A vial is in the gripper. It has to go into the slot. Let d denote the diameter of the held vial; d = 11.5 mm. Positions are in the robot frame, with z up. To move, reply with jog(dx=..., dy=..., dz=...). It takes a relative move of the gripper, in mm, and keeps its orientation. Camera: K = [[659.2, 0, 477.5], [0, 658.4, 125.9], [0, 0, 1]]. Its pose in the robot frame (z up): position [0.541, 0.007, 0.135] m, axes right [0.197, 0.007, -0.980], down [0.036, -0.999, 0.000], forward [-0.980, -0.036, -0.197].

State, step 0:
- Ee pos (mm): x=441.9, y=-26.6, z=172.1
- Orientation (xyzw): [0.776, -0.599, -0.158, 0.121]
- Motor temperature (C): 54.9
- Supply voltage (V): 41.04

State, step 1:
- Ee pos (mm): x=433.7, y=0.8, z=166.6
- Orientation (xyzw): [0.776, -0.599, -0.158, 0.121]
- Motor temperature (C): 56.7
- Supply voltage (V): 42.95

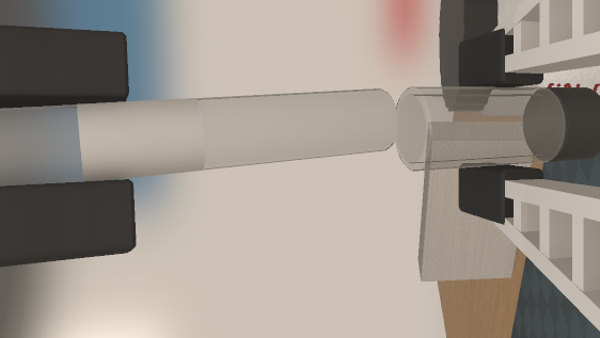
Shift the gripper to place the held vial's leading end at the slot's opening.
jog(dx=1.2, dy=-1.7, dz=-4.3)
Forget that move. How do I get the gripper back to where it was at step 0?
jog(dx=8.2, dy=-27.4, dz=5.5)
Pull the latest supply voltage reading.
42.95 V
